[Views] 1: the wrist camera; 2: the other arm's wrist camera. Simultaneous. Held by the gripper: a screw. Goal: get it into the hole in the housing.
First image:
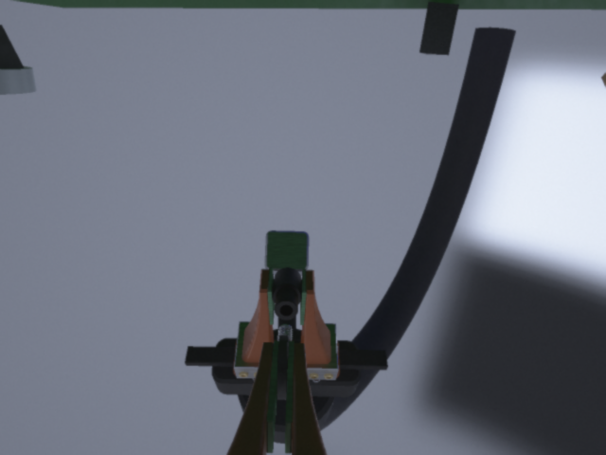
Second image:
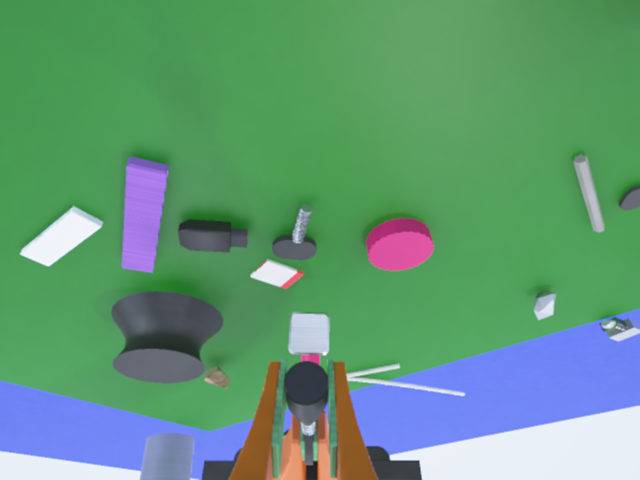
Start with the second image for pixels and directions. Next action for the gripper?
It's lined up and straight, so slide it straight in.
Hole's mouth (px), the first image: (286, 310)
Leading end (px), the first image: (285, 329)
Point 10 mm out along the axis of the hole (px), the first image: (285, 326)
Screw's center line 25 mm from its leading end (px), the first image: (282, 381)
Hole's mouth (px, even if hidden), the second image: (307, 408)
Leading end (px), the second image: (308, 419)
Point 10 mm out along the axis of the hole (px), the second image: (308, 417)
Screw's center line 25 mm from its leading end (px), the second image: (309, 437)
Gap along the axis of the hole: 11.7 mm
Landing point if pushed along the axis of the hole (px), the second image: (307, 408)
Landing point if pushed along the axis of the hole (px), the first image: (286, 310)

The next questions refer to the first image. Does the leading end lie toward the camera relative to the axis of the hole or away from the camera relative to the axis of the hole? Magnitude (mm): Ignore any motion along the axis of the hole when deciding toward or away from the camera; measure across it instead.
Away, 0.1 mm
